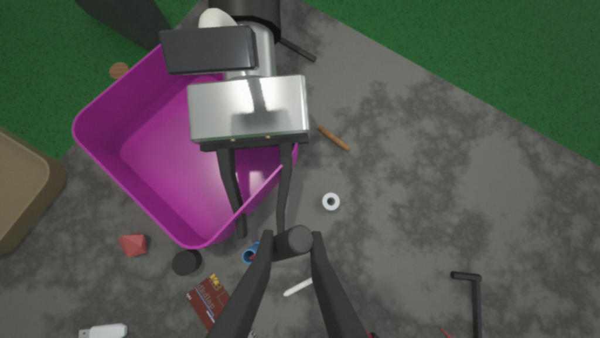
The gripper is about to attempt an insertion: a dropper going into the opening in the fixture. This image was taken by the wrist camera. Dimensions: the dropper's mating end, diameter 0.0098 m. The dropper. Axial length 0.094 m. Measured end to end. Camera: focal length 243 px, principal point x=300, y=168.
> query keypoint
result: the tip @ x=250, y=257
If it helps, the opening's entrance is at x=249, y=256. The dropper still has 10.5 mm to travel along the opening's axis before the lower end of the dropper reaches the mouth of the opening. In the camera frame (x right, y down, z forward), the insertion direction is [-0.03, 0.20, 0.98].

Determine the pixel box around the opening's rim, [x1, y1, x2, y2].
[243, 250, 254, 262]

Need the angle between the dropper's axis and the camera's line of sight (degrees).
19°

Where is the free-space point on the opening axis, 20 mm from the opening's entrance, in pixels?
x=244, y=260

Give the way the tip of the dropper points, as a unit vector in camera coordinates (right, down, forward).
[-0.48, 0.40, 0.78]

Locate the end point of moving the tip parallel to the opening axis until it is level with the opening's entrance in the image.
x=252, y=256

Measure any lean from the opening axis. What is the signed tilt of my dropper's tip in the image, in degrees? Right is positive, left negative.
-27°

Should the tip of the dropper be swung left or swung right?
It should be swung right.

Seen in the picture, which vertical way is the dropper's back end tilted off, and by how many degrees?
Up, 14°

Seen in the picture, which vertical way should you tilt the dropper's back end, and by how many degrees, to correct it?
Down, 14°
